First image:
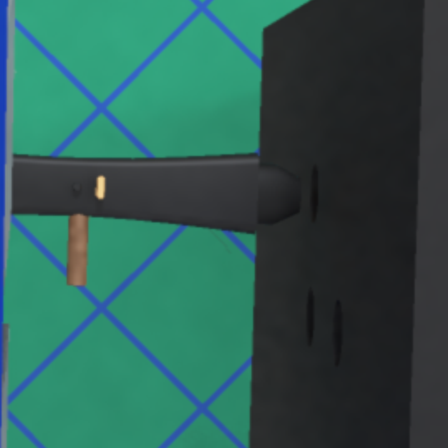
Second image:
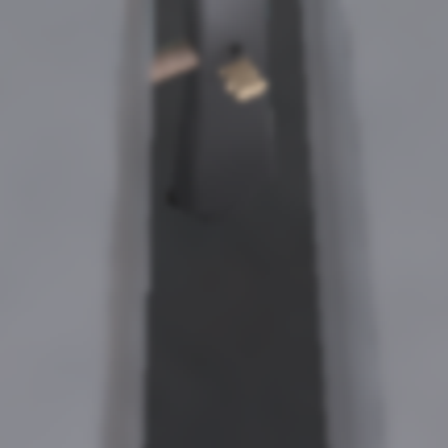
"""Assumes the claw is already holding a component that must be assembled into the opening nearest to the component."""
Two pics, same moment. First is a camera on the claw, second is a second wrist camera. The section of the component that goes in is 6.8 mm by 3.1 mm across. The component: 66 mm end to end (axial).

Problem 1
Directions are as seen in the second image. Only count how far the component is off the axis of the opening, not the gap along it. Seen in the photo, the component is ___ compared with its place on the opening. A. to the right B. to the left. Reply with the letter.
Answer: A

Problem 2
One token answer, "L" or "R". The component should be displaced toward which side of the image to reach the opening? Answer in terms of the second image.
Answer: L

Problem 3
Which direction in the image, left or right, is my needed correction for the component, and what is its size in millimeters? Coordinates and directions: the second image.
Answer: Left, 2.0 mm

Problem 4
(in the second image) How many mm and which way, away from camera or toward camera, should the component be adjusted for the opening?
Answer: 4.3 mm away from the camera.
